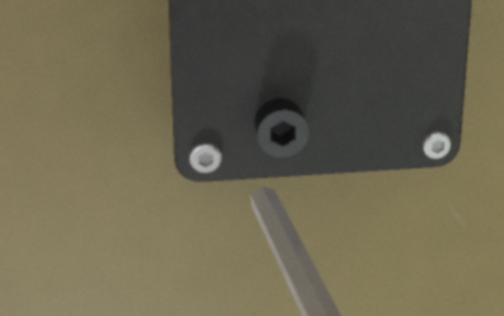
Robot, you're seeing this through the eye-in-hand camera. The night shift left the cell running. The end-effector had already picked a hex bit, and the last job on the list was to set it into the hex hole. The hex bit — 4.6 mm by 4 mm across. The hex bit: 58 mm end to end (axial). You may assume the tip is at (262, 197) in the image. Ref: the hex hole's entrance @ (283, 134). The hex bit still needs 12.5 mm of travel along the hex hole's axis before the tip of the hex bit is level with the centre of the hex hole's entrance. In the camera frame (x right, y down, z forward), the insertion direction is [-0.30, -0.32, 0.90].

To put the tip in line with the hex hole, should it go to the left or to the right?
Right

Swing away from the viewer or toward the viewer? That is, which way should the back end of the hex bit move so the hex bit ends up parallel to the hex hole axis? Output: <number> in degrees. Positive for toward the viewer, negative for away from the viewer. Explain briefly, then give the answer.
If it were straight, the hex bit would be seen about 27° from end-on
It's seen about 31° from end-on
Its back end leans 31 - 27 = 4° away from the viewer, so its tip points toward the viewer
Final answer: 4

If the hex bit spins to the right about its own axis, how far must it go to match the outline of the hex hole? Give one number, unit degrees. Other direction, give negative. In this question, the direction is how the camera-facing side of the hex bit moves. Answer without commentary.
6

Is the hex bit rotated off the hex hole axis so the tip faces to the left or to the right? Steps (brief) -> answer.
Tip at (262, 197)
30 mm back along its center line: (313, 299)
If it were straight, that would be at (285, 296)
The difference has a component of 26.0 px to the right
At about 7.64 px/mm, that's 26.0 / 7.64 = 3.4 mm
Its back end leans asin(3.4 / 30) = 7° that way, so its tip points to the left
Final answer: Left

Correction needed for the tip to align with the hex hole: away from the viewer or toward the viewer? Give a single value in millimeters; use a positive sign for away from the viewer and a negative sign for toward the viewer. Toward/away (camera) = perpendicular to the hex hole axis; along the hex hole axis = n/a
-4.6
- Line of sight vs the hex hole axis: 23 degrees
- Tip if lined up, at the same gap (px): (292, 162)
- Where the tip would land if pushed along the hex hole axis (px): (255, 166)
